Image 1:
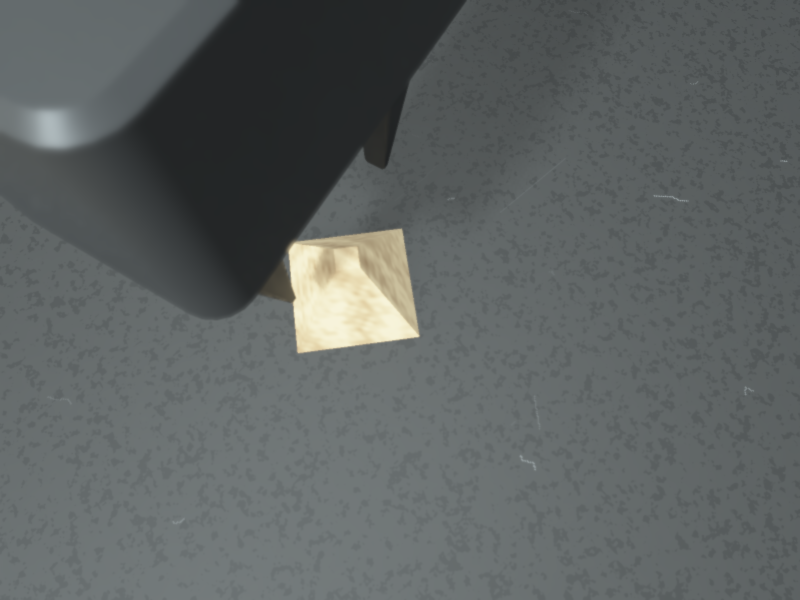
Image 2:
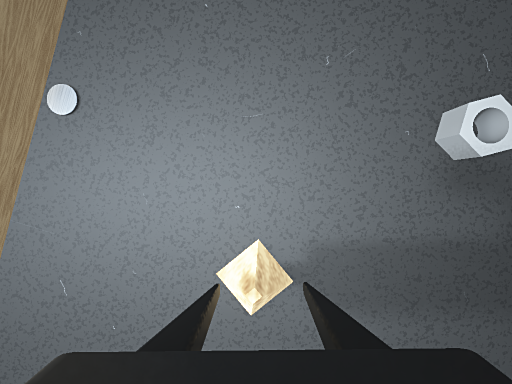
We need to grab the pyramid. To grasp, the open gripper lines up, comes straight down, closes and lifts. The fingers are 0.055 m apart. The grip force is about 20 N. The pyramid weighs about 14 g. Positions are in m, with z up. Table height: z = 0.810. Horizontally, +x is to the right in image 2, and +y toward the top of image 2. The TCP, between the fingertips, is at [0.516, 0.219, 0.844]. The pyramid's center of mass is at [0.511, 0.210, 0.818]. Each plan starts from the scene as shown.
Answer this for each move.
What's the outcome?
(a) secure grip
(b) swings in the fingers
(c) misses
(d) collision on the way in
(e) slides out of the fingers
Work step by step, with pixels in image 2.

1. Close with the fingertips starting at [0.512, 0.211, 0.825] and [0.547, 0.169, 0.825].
Open fingertips: [255, 285] and [301, 340]
Their height above the table: 0.015 m
Way in: a finger hits the pyramid at [256, 289].
Answer: d

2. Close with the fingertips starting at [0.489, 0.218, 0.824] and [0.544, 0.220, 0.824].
Open fingertips: [224, 275] and [297, 274]
Their height above the table: 0.014 m
Way in: clear.
The fingers overlap it by 0.014 m from their tips.
They meet a corner or a slope.
That's too steep for friction to hold.
Answer: e
